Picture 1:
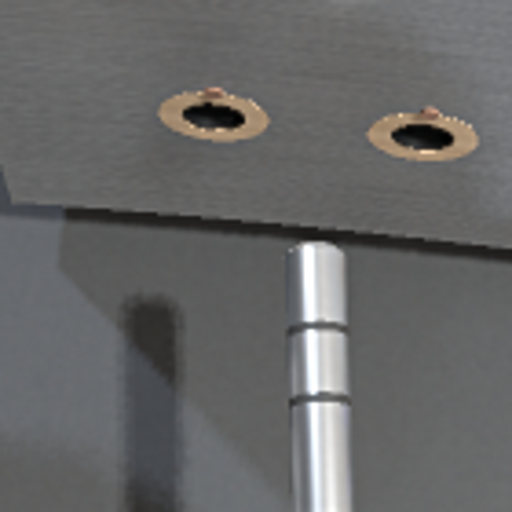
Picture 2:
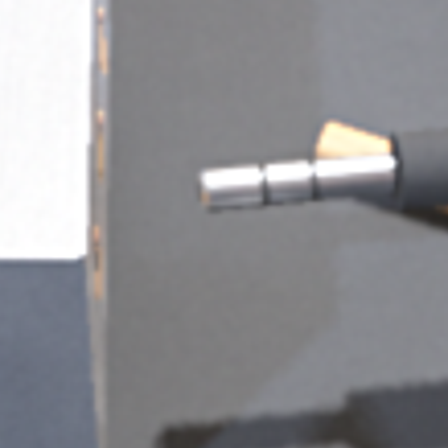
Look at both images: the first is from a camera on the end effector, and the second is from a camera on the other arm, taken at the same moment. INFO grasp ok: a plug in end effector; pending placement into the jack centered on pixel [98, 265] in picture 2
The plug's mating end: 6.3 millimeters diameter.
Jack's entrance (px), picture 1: [213, 116]
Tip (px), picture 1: [314, 249]
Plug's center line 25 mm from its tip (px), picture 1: [322, 482]
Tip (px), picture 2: [200, 191]
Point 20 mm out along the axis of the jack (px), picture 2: [232, 263]
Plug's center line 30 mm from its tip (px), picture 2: [395, 172]
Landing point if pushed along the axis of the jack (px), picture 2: [98, 192]
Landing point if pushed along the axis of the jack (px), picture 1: [324, 116]
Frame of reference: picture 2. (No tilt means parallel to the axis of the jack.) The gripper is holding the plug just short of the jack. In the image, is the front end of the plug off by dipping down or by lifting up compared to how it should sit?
down
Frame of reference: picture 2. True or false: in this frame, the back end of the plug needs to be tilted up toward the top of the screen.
False
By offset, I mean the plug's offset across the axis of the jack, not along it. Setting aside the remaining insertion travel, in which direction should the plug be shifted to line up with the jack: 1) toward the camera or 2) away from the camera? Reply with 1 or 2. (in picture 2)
1
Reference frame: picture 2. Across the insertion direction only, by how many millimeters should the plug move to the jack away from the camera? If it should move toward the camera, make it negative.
-5.4 mm
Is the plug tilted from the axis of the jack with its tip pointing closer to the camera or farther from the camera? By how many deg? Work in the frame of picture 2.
Closer, 4°
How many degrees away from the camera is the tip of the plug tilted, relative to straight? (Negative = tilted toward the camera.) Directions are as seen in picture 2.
-4°
